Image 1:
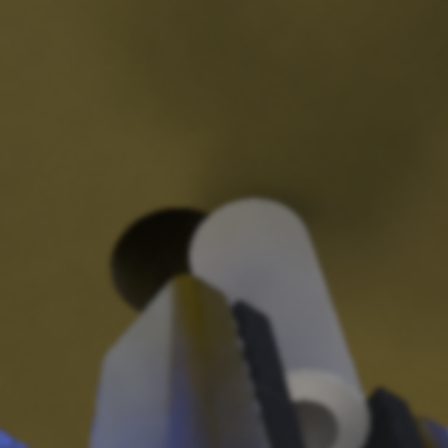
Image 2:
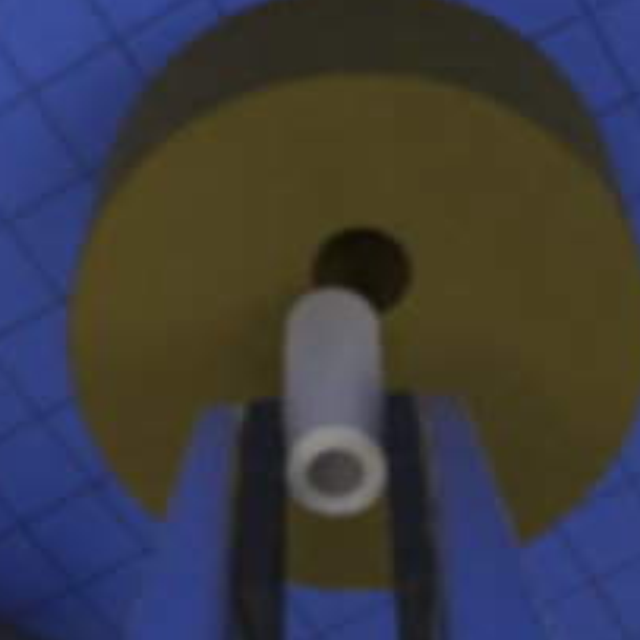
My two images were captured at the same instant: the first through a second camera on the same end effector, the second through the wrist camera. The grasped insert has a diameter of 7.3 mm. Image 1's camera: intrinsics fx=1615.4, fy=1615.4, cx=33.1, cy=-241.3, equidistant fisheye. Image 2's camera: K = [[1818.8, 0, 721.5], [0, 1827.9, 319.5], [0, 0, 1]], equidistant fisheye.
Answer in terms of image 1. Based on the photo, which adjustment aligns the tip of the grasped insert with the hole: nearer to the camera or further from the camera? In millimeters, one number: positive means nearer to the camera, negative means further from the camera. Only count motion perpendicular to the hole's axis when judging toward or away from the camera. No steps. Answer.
-0.6
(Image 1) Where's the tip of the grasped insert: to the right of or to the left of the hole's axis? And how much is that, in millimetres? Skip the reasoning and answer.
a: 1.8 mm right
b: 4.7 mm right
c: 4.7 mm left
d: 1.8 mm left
b
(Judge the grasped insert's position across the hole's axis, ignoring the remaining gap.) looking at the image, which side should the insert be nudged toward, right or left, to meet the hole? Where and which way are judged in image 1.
left
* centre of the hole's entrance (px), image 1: (174, 264)
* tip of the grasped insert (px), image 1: (250, 252)
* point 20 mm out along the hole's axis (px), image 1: (206, 444)
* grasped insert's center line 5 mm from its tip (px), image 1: (260, 291)
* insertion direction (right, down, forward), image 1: [0.00, -0.17, 0.98]
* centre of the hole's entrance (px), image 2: (361, 273)
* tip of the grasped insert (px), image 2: (332, 329)
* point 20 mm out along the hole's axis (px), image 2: (365, 406)
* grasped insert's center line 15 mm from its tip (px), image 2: (334, 432)
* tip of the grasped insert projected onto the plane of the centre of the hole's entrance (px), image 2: (332, 318)
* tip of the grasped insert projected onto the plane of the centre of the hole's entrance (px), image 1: (246, 239)
